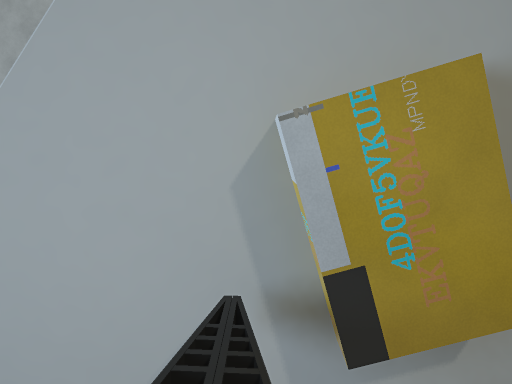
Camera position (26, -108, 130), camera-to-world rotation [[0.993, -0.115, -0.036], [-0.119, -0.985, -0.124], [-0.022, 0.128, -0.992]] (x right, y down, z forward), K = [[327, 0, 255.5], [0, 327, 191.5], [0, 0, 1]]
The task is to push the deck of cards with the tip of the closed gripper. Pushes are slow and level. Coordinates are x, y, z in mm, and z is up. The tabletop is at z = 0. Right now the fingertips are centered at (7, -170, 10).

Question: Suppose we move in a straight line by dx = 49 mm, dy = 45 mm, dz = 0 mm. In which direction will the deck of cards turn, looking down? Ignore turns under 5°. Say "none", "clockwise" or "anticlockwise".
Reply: clockwise
